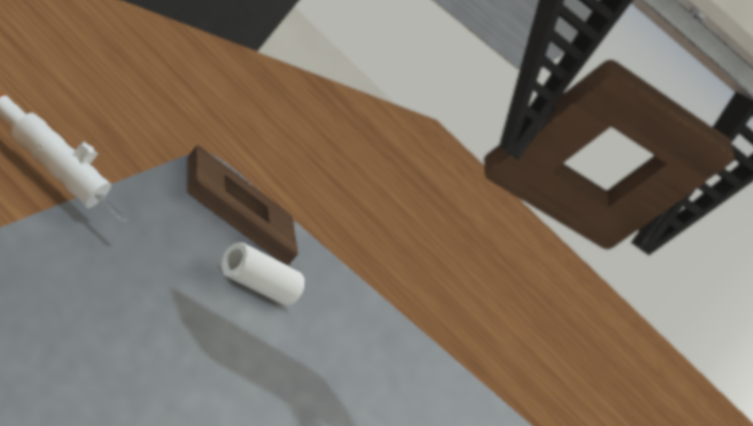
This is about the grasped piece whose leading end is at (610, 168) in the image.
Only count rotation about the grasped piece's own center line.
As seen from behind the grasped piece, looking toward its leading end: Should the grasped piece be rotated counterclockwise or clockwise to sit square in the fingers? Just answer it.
counterclockwise
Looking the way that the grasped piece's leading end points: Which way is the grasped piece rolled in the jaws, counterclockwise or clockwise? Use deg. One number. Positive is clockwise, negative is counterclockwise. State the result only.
5
